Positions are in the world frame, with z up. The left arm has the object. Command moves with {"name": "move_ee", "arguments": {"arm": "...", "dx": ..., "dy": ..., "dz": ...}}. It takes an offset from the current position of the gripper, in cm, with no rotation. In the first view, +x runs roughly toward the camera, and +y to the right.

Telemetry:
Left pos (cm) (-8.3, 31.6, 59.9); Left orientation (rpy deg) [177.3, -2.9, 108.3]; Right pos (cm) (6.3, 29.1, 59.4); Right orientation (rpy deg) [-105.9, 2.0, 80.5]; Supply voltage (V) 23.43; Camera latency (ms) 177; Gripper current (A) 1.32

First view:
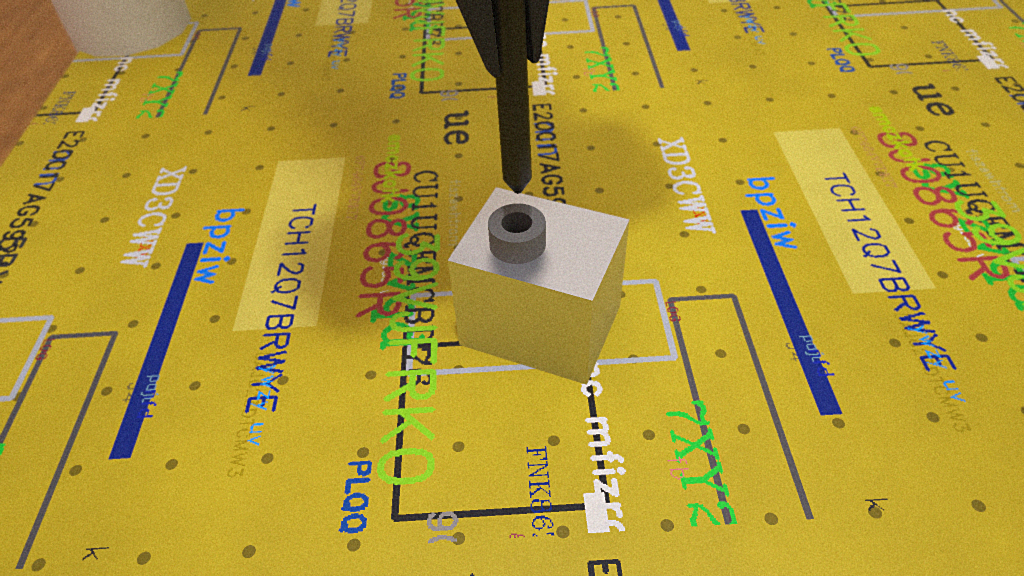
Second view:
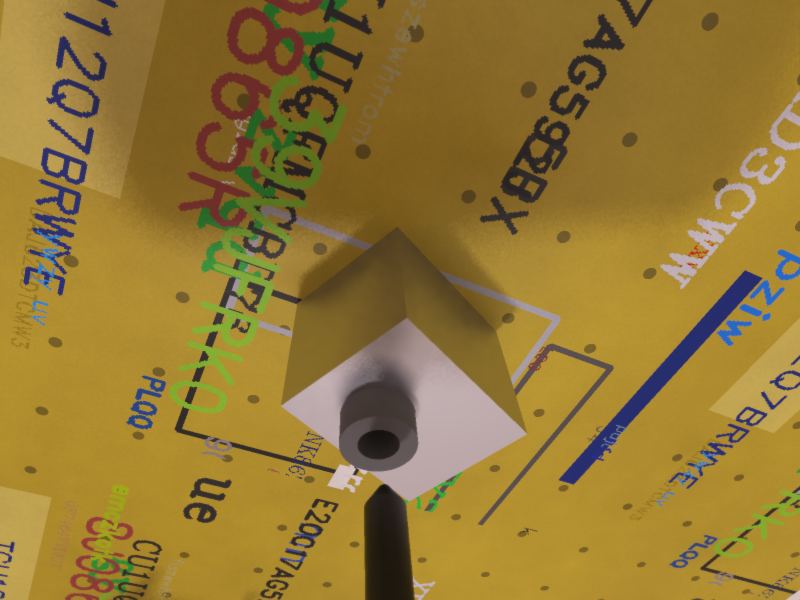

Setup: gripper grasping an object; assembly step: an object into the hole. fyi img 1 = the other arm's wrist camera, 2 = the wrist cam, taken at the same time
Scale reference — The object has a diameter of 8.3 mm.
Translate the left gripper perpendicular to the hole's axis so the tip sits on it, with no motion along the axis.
{"name": "move_ee", "arguments": {"arm": "left", "dx": 0.0, "dy": -0.1, "dz": 0.0}}
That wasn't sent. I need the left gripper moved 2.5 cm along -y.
{"name": "move_ee", "arguments": {"arm": "left", "dx": 0.0, "dy": -2.5, "dz": 0.0}}
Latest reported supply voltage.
23.43 V
